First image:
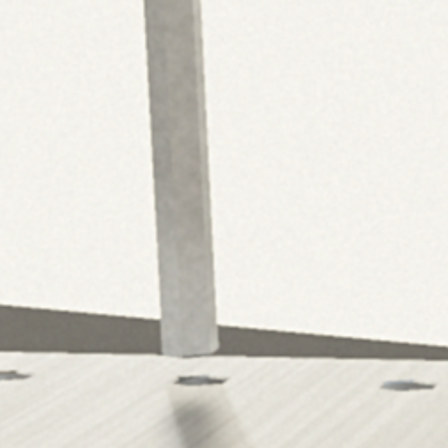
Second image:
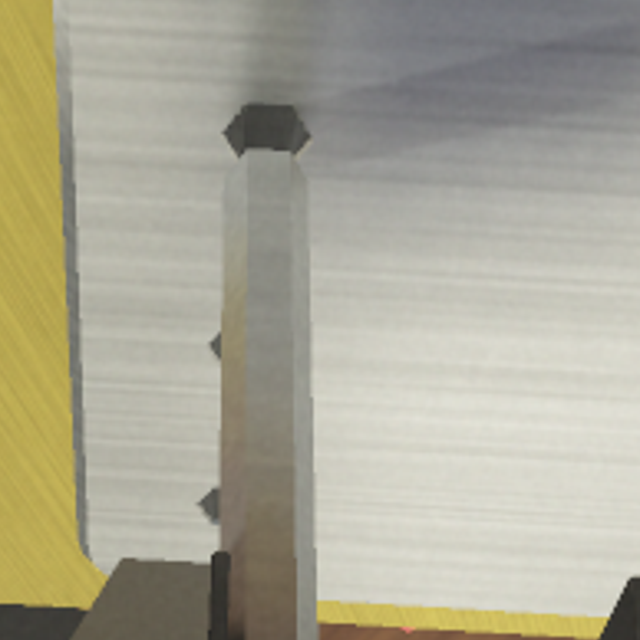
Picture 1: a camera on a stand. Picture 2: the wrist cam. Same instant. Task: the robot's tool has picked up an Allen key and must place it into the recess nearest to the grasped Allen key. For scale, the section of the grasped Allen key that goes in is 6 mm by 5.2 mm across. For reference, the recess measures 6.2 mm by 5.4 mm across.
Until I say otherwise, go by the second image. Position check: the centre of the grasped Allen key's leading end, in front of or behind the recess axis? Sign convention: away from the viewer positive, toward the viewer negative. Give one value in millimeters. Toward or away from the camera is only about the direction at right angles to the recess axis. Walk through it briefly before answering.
The second image: tip at (265, 175), recess at (266, 138)
The first image: tip at (190, 354), recess at (199, 380)
Let g be the gap along the axis, d the offset away from the second image's camera, and s the offset to the right in the second image
s ≈ 0.0 mm
In the second image it looks 2.5 mm out along the axis: 0.64 g + 0.77 d = 2.5
In the first image it looks 2.8 mm out along the axis: 0.98 g + 0.04 d - 0.18 s = 2.8
Solving: g = 2.8 mm, d = 0.9 mm
Final answer: 0.9
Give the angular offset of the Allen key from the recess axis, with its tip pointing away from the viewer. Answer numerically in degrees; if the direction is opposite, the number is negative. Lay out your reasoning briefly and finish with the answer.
Tip at (265, 175)
30 mm back along its center line: (267, 519)
If it were straight, that would be at (253, 513)
The difference has a component of 6.2 px away from the viewer
At about 9.81 px/mm, that's 6.2 / 9.81 = 0.6 mm
Its rear end leans asin(0.6 / 30) = 1° that way, so its tip points toward the viewer
Final answer: -1
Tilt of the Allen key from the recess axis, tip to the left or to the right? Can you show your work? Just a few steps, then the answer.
Tip at (265, 175)
30 mm back along its center line: (267, 519)
If it were straight, that would be at (253, 513)
The difference has a component of 13.7 px to the right
At about 16.19 px/mm, that's 13.7 / 16.19 = 0.8 mm
Its rear end leans asin(0.8 / 30) = 2° that way, so its tip points to the left
Final answer: Left
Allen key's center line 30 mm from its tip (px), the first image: (175, 64)
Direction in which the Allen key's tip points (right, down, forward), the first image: [0.08, 0.97, 0.24]
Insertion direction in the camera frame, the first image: [0.06, 0.97, 0.22]
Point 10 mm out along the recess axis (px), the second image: (263, 238)
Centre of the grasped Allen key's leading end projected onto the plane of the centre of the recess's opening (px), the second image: (266, 148)
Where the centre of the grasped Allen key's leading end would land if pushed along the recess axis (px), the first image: (191, 380)
